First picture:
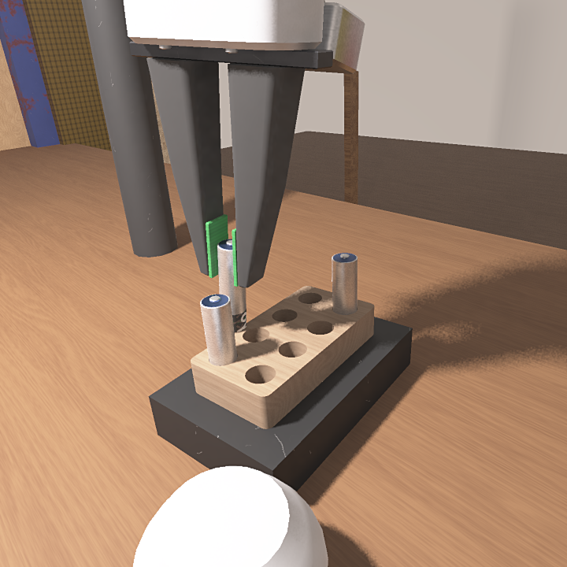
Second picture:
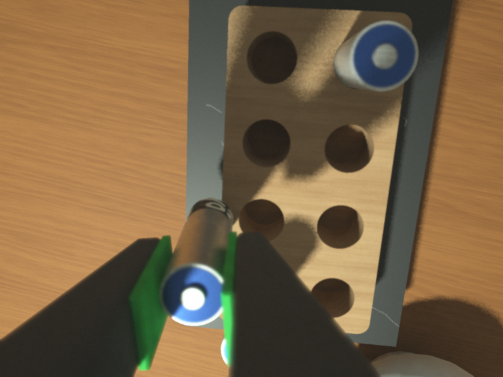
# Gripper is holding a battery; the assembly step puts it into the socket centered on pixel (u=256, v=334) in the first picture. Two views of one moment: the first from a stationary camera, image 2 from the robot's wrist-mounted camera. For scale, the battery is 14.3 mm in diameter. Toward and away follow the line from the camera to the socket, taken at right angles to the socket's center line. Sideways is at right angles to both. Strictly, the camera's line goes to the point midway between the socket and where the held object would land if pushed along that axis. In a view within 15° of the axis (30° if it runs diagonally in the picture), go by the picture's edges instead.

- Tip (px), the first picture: [233, 325]
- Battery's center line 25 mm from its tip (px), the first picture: [232, 286]
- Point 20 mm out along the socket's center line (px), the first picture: [252, 302]
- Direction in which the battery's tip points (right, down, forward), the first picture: [-0.03, 0.87, 0.49]
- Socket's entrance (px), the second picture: [261, 220]
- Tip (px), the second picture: [210, 218]
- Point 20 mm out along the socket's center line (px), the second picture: [256, 244]
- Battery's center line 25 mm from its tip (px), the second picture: [203, 249]
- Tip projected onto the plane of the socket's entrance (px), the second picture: [211, 218]
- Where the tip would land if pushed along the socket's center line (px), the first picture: [233, 326]

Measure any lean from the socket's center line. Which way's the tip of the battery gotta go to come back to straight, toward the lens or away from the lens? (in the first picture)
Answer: Toward

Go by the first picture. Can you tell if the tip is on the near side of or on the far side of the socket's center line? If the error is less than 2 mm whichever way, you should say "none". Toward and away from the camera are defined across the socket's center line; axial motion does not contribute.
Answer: Far side

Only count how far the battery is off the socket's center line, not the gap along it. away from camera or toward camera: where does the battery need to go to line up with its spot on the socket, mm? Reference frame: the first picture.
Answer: toward camera, 11.5 mm

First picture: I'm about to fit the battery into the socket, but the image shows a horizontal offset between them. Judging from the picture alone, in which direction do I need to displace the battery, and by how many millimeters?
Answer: Right, 11.5 mm.

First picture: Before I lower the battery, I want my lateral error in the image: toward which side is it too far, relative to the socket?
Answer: The left.

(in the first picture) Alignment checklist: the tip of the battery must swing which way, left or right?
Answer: right

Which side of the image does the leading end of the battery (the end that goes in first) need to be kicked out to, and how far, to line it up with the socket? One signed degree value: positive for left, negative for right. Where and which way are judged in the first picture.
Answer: -5°
